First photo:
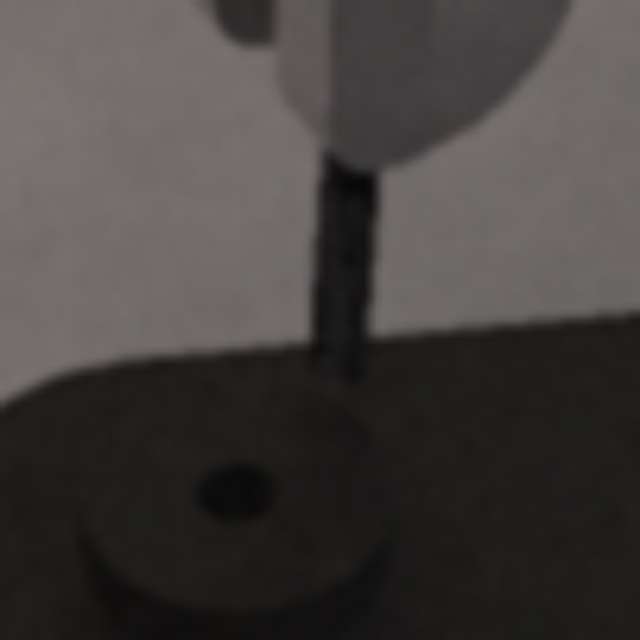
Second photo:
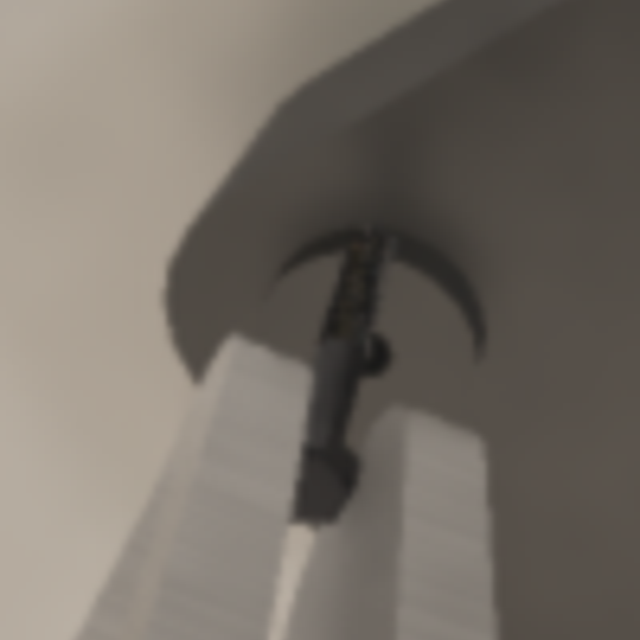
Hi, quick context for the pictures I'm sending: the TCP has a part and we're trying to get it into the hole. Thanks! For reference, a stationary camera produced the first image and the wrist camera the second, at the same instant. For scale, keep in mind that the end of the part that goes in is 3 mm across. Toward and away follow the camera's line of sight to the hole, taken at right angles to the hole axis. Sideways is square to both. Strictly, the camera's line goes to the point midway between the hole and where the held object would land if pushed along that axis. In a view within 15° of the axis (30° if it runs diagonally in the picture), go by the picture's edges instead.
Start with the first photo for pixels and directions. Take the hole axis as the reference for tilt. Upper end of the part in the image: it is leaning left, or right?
right
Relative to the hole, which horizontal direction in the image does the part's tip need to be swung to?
Right
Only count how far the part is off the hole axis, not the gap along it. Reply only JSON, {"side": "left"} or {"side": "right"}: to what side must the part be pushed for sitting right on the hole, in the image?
{"side": "left"}
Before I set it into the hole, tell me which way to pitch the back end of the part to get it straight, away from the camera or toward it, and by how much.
Away from the camera by 3.4°
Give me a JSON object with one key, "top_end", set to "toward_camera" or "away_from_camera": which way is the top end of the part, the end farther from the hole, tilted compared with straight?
{"top_end": "toward_camera"}
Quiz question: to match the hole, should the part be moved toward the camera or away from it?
Toward it
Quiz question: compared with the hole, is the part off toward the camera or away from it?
Away from it
